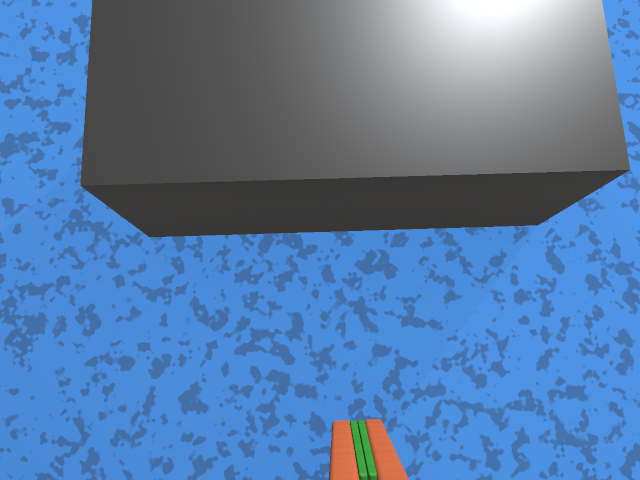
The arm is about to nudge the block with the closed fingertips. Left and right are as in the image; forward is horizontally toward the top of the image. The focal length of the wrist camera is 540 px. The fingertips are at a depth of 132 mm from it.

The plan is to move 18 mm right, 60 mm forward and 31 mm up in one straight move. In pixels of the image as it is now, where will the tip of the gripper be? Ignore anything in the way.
(448, 185)

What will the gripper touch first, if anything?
The block

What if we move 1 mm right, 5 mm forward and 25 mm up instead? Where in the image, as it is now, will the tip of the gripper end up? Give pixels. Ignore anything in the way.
(370, 451)

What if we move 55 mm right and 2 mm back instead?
(580, 465)
